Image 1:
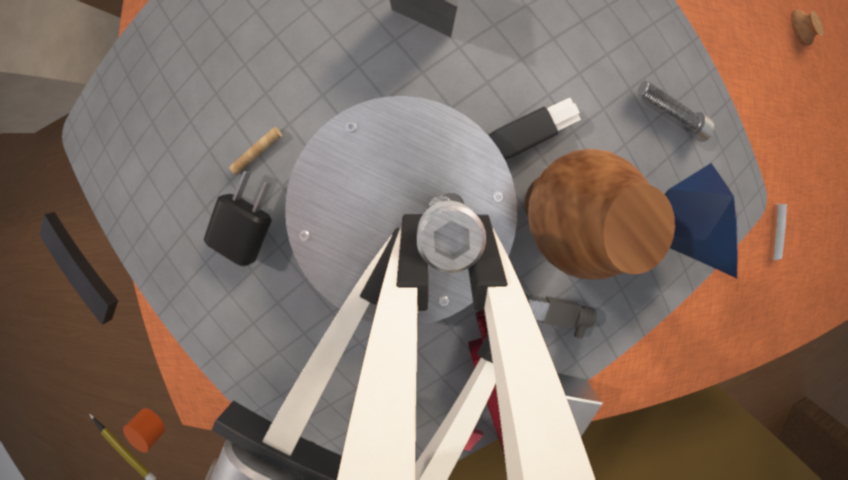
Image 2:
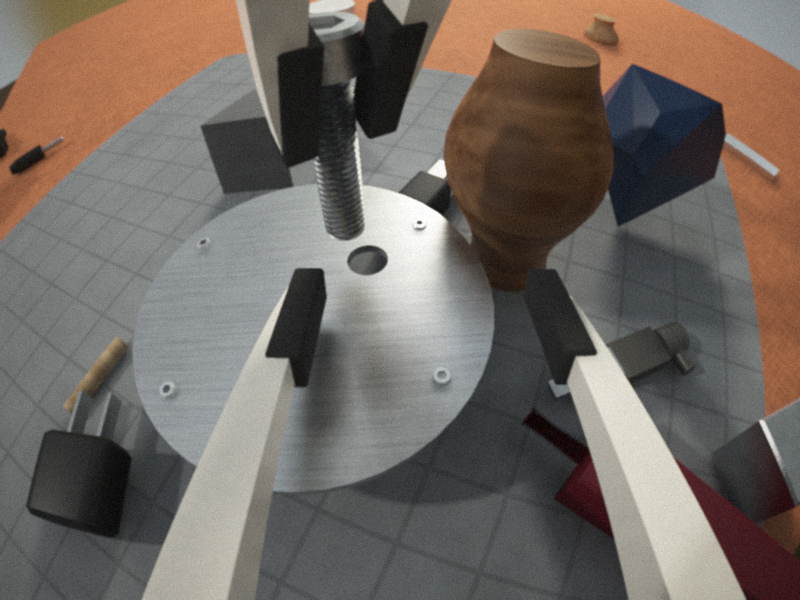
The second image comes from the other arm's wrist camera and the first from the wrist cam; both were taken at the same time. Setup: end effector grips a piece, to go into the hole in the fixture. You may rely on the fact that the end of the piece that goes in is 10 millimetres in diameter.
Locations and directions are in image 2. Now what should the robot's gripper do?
Shift the piece 4.5 mm right and 1.1 mm farther from the camera. Then guide it straight in.
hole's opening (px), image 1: [450, 206]
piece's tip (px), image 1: [441, 209]
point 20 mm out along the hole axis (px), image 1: [455, 212]
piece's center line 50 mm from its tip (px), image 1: [451, 239]
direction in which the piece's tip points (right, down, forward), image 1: [0.00, -0.22, 0.98]
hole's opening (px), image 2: [367, 259]
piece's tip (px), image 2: [345, 227]
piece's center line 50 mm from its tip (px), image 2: [320, 29]
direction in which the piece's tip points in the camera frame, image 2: [0.01, 0.59, 0.81]
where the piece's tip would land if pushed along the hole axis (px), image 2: [351, 265]
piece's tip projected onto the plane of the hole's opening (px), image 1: [439, 205]
